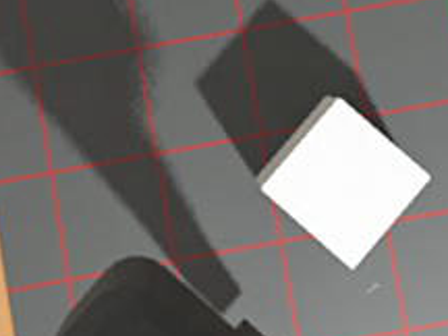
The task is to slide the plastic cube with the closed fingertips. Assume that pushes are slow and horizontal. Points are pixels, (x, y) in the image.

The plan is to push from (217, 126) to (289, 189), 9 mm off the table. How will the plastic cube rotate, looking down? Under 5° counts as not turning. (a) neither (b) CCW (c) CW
b
